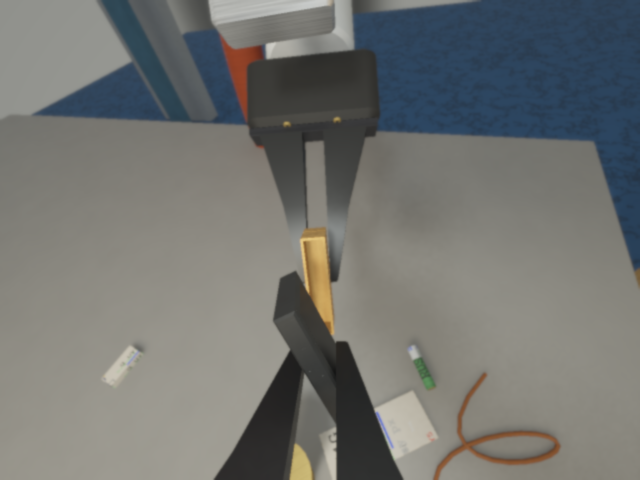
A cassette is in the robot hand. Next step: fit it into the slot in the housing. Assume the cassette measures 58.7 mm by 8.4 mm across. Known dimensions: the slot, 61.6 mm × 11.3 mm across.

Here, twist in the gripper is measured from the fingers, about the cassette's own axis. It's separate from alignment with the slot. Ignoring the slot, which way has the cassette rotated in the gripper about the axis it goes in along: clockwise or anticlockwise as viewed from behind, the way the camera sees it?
anticlockwise
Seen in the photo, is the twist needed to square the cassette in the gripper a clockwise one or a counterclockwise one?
It's a clockwise twist.
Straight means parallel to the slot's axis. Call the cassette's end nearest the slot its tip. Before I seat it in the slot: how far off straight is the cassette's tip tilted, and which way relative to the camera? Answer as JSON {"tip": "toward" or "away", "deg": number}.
{"tip": "away", "deg": 2}
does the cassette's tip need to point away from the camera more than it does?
no
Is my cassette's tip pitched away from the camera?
Yes.
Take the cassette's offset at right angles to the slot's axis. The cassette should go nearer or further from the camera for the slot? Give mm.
Nearer, 2.5 mm.
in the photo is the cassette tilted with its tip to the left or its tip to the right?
left
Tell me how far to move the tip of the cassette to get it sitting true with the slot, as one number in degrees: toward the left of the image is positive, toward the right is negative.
-7°
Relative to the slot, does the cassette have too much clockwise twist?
No.
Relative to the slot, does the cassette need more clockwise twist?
Yes.
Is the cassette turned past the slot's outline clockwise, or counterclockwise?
counterclockwise
